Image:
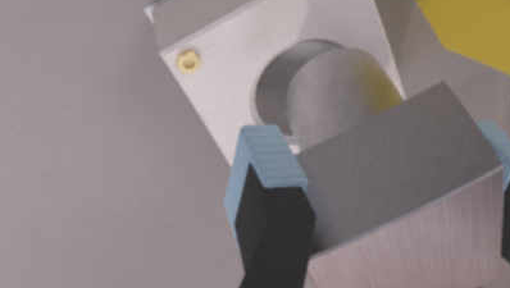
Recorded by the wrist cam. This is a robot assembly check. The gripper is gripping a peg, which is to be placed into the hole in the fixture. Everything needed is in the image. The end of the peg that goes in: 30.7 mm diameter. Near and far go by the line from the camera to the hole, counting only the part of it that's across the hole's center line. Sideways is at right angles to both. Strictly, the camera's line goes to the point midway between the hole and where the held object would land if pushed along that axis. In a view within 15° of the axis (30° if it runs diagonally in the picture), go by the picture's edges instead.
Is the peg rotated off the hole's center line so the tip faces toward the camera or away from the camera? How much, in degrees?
Toward, 3°

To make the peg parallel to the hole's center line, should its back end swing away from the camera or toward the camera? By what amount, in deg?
Toward, 3°

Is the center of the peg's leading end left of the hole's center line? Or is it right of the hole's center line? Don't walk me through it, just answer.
Right

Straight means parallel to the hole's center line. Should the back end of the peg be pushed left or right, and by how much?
Right, 3°
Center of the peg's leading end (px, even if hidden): x=333, y=91
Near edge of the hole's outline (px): x=282, y=56
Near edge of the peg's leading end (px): x=314, y=59
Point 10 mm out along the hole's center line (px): x=318, y=114
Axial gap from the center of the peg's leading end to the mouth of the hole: 3.2 mm
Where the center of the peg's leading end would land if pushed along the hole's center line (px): x=330, y=86
